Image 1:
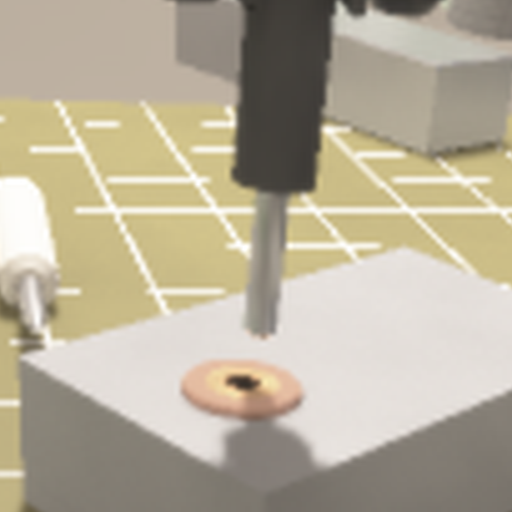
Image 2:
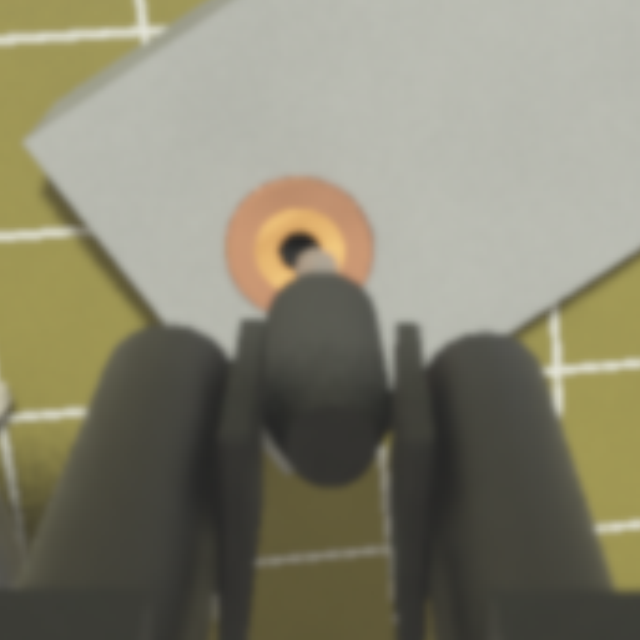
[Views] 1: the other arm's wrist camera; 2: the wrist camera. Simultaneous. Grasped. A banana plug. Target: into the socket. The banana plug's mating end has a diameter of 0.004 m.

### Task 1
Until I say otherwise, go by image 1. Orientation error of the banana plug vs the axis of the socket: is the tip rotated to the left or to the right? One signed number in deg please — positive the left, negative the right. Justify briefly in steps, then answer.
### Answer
Tip at [259, 333]
30 mm back along its center line: [284, 70]
If it were straight, that would be at [277, 71]
The difference has a component of 6.7 px to the right
At about 9.28 px/mm, that's 6.7 / 9.28 = 0.7 mm
Its rear end leans asin(0.7 / 30) = 1° that way, so its tip points to the left
Final answer: 1

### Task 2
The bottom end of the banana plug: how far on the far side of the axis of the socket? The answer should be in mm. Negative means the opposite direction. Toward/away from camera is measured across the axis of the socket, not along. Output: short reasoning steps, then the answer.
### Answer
Image 1: tip at [259, 333], socket at [242, 382]
Image 2: tip at [317, 267], socket at [300, 251]
Let g be the gap along the axis, d the offset away from image 1's camera, and s the offset to the right in image 1
s ≈ 1.7 mm
In image 1 it looks 5.8 mm out along the axis: 0.91 g + 0.42 d = 5.8
In image 2 it looks 1.4 mm out along the axis: 0.28 g - 0.95 d + 0.12 s = 1.4
Solving: g = 6.1 mm, d = 0.5 mm
Final answer: 0.5

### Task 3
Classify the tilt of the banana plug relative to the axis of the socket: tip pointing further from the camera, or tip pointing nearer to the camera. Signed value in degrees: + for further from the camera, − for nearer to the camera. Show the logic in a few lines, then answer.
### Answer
If it were straight, the banana plug would be seen about 67° from end-on
It's seen about 69° from end-on
Its rear end leans 69 - 67 = 2° further from the camera, so its tip points nearer to the camera
Final answer: -2
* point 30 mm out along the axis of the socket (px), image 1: [258, 129]
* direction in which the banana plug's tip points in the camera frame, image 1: [-0.13, 0.85, 0.51]
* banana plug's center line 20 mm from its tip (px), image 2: [322, 331]
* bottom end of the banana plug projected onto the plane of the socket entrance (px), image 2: [317, 248]
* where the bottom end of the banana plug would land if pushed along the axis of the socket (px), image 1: [256, 381]
